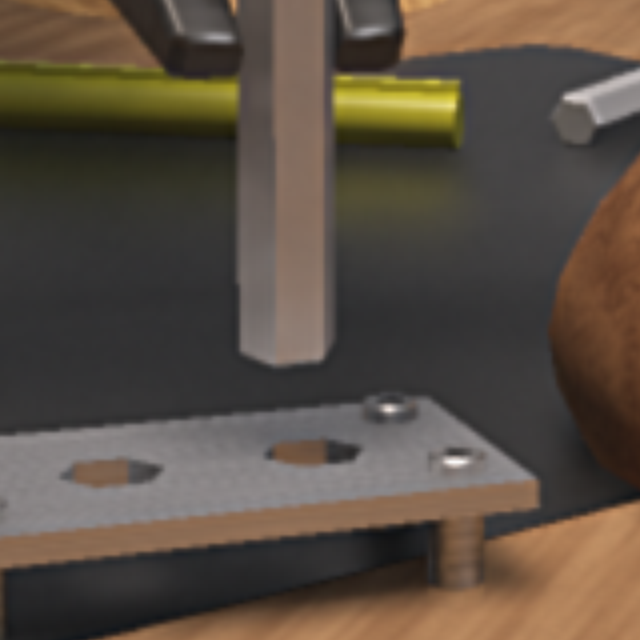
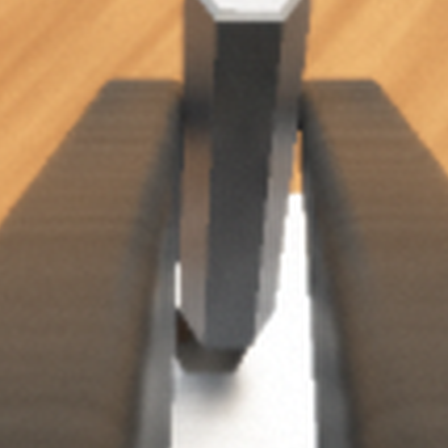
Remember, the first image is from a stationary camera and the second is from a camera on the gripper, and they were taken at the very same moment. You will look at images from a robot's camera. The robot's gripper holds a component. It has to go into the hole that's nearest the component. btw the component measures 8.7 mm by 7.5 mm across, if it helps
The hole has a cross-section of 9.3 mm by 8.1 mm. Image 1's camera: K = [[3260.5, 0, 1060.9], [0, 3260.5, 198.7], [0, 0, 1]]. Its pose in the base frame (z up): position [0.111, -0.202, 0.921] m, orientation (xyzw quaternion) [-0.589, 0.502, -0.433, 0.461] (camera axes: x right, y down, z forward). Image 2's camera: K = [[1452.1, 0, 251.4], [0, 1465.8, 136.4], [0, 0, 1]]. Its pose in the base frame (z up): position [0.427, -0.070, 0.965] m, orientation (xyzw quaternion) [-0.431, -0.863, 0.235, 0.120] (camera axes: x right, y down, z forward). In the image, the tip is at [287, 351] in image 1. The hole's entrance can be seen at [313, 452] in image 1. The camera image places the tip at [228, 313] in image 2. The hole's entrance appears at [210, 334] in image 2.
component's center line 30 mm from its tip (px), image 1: [286, 30]
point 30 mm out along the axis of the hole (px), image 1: [314, 125]
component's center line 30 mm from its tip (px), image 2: [241, 100]
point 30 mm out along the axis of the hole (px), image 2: [202, 180]
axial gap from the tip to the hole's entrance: 9 mm
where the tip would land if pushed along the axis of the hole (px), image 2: [229, 353]
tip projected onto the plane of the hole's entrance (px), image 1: [287, 449]

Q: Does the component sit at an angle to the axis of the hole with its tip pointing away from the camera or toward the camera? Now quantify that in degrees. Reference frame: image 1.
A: away, 7°

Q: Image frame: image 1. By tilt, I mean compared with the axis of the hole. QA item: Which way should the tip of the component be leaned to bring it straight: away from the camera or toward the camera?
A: The tip should be leaned 7° toward the camera.

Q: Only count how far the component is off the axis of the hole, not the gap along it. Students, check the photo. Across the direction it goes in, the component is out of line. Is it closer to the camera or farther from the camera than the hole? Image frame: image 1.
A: Farther

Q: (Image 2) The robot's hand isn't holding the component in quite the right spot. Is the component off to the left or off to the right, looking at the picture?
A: It's off to the right.

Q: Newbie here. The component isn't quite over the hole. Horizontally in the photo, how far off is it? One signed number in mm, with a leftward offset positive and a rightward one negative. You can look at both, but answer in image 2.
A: -2 mm

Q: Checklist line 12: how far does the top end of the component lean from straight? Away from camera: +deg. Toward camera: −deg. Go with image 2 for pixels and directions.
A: 7°
